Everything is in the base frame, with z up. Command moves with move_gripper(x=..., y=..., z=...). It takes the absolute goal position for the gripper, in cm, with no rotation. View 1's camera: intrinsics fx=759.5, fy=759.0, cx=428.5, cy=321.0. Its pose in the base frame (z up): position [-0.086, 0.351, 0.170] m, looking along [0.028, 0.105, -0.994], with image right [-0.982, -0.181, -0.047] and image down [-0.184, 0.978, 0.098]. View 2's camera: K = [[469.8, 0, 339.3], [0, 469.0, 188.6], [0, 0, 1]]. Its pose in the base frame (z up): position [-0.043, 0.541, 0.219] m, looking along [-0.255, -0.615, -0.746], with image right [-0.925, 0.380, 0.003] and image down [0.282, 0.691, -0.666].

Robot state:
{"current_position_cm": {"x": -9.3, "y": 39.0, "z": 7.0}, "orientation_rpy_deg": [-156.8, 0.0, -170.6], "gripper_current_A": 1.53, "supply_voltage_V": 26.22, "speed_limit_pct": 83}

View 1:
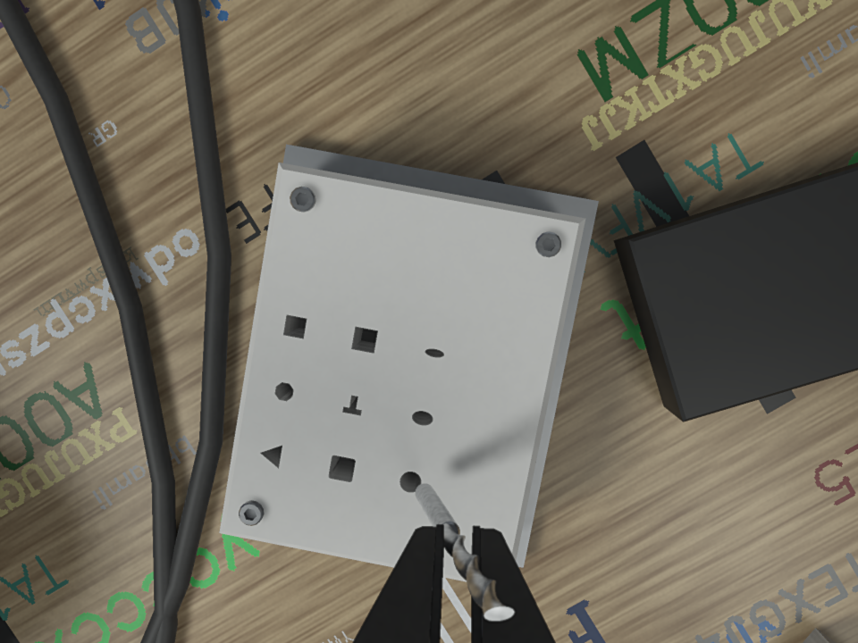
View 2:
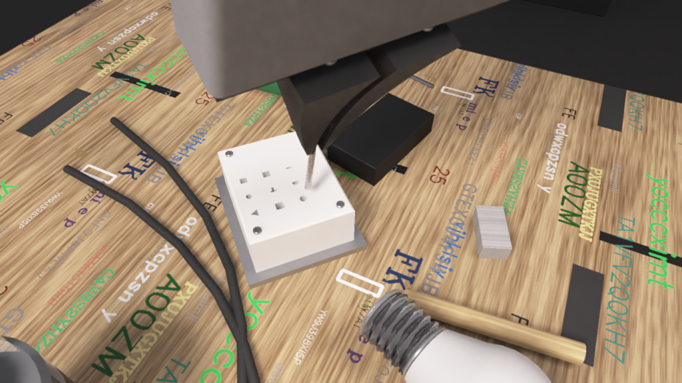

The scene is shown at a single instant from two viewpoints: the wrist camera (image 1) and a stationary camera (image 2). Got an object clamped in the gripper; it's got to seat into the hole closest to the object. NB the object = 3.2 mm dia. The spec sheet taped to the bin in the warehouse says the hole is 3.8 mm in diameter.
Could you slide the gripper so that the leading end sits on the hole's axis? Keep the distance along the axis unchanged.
move_gripper(x=-9.0, y=39.1, z=7.0)
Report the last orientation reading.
[-156.8, 0.0, -170.6]
